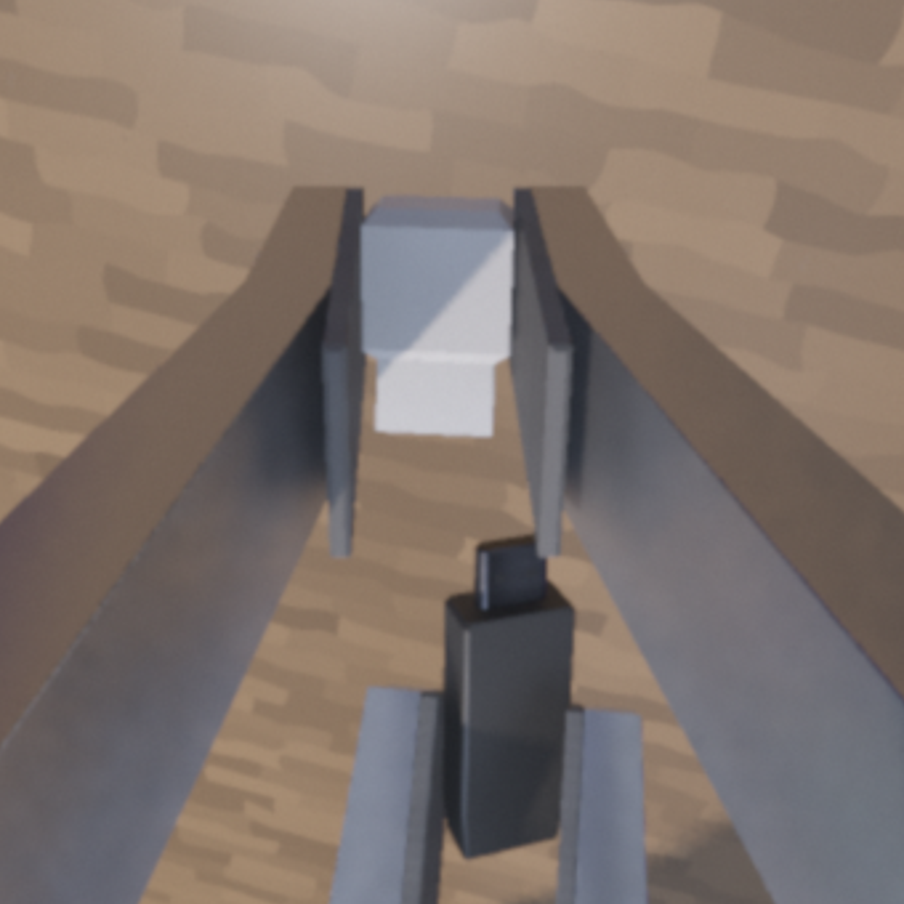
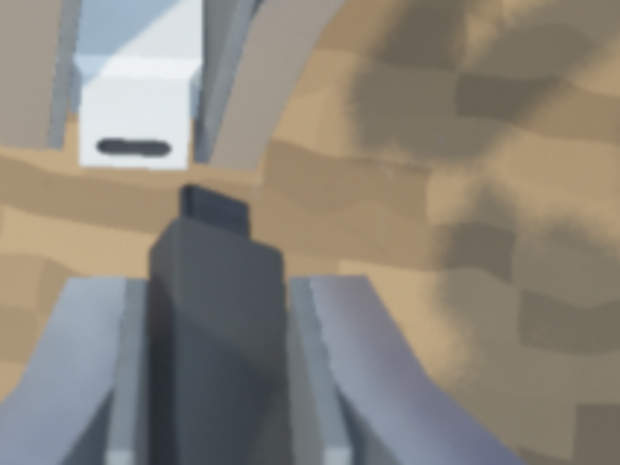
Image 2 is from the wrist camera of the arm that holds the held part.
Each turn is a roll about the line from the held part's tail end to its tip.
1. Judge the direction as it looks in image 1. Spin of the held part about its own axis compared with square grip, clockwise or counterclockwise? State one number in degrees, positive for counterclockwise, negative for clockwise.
28.4

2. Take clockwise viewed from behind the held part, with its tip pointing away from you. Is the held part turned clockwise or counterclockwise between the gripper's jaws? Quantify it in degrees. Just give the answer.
Clockwise, 28.4°

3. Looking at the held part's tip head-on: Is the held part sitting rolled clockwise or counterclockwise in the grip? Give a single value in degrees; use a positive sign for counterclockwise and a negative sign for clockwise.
28.4

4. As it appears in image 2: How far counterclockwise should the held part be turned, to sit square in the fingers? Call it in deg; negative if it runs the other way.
28.4
